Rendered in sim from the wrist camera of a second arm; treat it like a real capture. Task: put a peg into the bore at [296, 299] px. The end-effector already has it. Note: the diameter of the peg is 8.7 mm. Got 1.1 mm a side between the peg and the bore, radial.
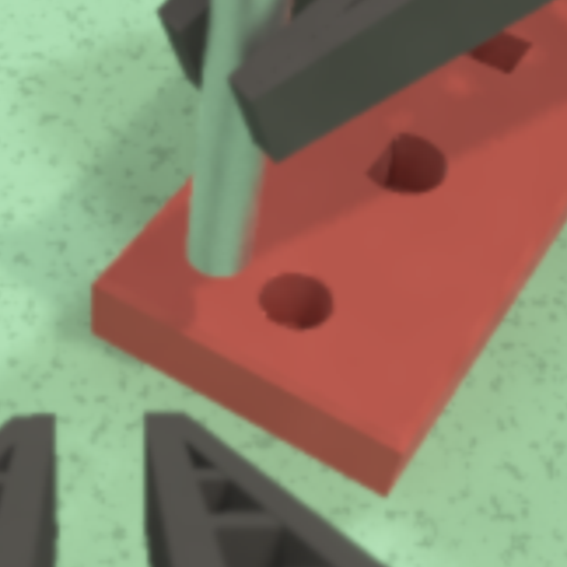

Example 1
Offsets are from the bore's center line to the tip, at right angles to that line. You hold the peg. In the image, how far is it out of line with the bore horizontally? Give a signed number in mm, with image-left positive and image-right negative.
+12 mm
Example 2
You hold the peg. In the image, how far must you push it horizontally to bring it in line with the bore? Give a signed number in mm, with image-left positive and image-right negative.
-12 mm
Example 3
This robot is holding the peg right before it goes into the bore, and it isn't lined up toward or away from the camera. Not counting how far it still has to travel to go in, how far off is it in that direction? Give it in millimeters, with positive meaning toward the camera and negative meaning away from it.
+10 mm
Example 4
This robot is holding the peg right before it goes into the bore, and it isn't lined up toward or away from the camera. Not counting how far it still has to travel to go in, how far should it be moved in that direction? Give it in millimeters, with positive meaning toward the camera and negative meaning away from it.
-10 mm
